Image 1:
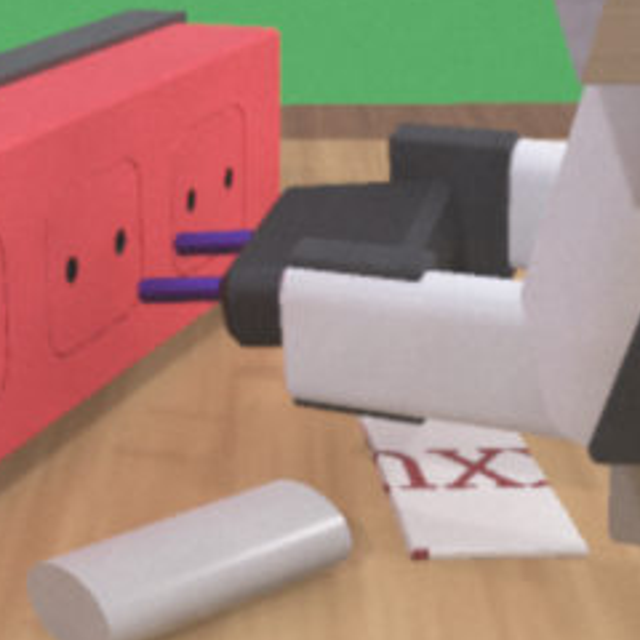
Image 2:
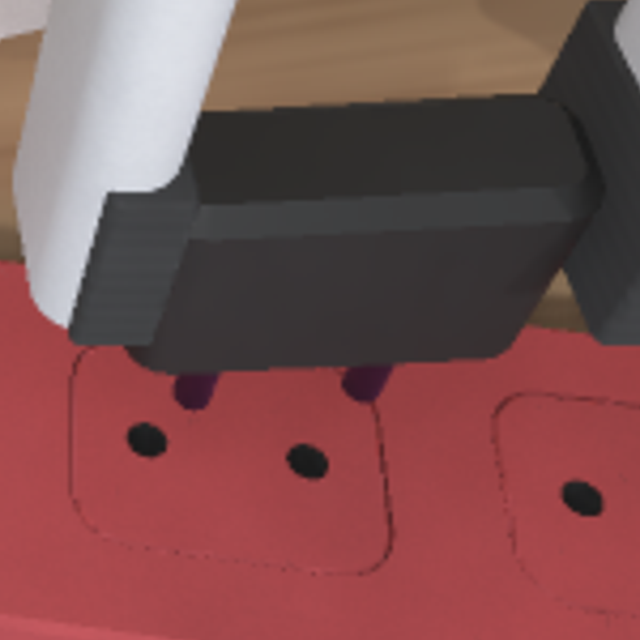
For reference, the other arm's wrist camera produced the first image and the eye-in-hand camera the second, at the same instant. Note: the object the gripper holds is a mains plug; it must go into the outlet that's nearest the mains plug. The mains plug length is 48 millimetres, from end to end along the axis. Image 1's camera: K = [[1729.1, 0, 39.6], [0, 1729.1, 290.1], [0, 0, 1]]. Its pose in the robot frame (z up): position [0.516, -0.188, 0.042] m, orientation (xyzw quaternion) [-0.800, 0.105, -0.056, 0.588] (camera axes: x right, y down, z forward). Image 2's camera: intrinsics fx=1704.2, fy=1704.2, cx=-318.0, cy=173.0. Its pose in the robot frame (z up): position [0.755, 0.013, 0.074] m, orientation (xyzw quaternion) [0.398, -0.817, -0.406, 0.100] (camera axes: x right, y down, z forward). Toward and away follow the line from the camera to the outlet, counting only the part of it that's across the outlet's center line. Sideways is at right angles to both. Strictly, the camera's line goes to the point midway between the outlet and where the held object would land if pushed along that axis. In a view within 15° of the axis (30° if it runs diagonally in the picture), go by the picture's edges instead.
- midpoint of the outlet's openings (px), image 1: [96, 255]
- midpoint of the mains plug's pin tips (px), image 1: [159, 267]
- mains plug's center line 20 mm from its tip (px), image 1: [270, 263]
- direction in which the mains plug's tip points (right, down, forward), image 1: [-0.90, 0.02, 0.44]
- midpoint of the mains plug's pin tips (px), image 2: [275, 391]
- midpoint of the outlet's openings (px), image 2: [227, 451]
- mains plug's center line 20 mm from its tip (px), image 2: [312, 303]
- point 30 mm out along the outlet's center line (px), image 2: [294, 301]
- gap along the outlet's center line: 13 mm
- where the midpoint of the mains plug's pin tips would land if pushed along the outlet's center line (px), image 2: [246, 453]
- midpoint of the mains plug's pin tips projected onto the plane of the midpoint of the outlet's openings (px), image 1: [90, 259]

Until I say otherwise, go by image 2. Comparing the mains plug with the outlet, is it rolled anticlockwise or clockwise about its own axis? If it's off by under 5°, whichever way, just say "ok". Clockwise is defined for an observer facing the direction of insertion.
anticlockwise

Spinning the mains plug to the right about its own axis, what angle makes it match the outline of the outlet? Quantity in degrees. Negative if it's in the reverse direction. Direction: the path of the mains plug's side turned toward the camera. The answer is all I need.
-9

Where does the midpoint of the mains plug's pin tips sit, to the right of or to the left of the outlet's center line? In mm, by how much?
right, 2 mm

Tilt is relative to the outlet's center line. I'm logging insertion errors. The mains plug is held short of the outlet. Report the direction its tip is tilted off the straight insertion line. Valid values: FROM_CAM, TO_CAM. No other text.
FROM_CAM

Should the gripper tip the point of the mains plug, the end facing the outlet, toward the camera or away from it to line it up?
Toward the camera

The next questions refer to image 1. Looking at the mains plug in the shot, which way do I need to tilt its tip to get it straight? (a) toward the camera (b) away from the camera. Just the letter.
b

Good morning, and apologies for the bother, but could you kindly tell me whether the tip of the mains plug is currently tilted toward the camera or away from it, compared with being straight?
Toward
